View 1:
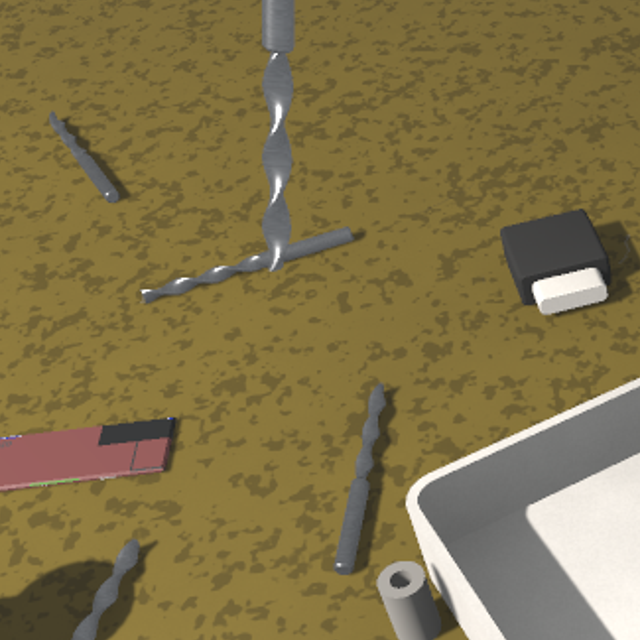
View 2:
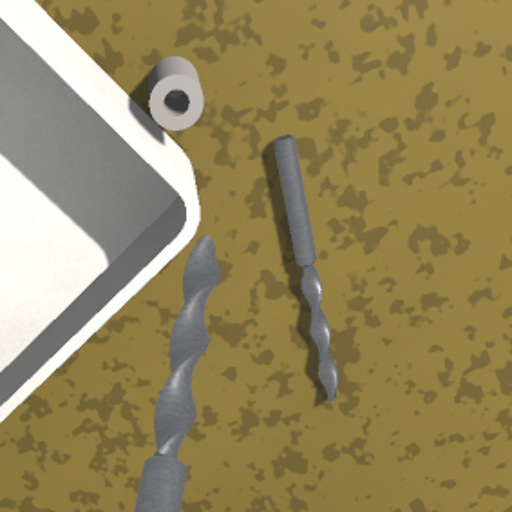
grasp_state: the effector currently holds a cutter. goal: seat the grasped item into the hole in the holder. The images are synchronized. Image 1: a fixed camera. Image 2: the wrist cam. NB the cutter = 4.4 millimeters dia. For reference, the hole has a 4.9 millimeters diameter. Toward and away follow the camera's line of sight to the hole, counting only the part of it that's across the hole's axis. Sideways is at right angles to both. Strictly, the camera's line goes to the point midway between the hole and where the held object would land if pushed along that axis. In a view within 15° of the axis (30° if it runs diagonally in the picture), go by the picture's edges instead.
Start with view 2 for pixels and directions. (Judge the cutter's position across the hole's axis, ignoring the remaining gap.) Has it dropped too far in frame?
No
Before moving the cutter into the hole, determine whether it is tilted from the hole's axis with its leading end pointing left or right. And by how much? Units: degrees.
Right, 9 degrees
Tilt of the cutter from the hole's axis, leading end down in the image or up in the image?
Up
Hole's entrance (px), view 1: (401, 579)
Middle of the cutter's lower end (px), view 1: (276, 266)
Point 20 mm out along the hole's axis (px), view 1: (378, 517)
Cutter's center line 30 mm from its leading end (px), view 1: (277, 76)
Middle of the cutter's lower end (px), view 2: (206, 249)
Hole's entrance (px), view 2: (176, 102)
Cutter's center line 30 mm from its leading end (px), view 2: (171, 437)
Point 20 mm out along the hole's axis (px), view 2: (181, 129)
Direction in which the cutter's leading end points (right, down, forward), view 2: [0.19, -0.76, 0.62]
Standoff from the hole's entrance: 83 mm
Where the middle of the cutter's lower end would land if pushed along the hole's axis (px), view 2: (178, 93)
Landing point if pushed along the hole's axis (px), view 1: (396, 585)
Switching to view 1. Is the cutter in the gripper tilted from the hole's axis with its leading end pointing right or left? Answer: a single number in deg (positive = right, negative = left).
-19
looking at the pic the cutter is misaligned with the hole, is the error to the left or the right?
to the left
